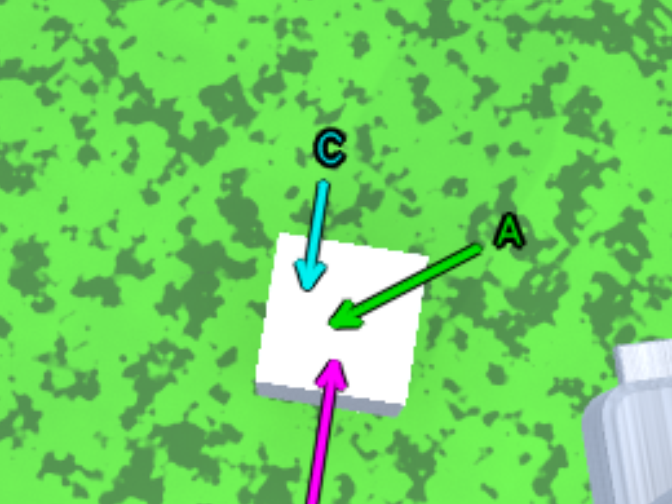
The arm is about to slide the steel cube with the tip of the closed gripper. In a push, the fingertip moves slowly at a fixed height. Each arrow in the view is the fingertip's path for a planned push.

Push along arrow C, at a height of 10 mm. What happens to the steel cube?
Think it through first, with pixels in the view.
The push goes from (323, 184) to (307, 285).
In the view, it goes mostly down.
The center of mass is at (339, 328). Projected to the push's height, it's at (338, 334).
The push's line passes left of the center of mass.
Pushing down, left of the center of mass, turns it counterclockwise.
Answer: It slides, and turns counterclockwise by about 20° (seen from above).
